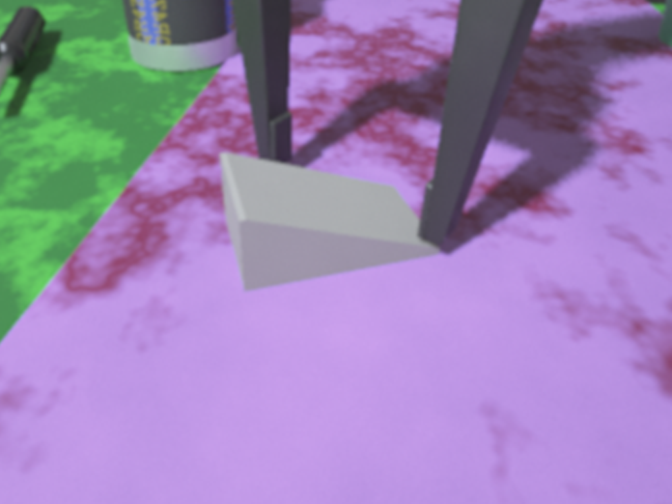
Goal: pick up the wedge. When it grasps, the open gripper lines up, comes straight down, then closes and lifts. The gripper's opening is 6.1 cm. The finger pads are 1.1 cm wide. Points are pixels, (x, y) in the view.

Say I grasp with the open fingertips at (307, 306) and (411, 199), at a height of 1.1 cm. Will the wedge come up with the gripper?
No
